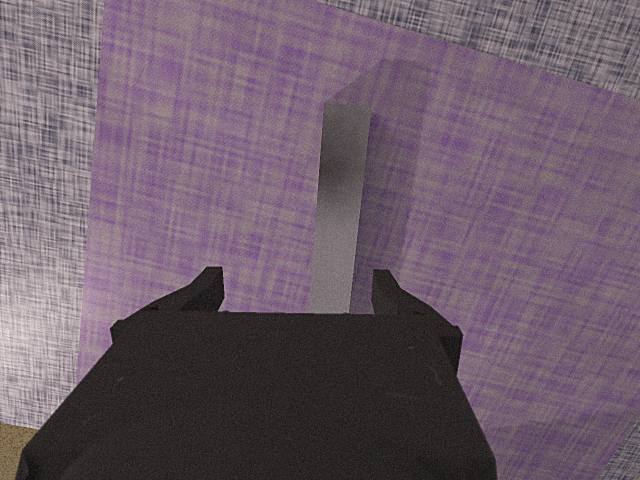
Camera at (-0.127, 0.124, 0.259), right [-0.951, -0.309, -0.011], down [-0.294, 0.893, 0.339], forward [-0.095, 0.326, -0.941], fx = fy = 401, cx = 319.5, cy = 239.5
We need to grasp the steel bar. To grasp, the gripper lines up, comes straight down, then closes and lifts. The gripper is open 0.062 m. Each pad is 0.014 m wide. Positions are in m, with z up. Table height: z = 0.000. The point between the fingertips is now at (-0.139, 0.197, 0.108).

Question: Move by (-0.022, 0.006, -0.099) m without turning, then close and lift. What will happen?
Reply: It's held firmly, and lifts cleanly.

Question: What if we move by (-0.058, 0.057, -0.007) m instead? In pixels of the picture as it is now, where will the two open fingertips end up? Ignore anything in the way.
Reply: (315, 407) and (440, 410)

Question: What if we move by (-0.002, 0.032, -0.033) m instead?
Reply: (228, 309) and (347, 311)

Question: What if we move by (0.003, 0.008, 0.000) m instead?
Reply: (213, 296) and (359, 299)
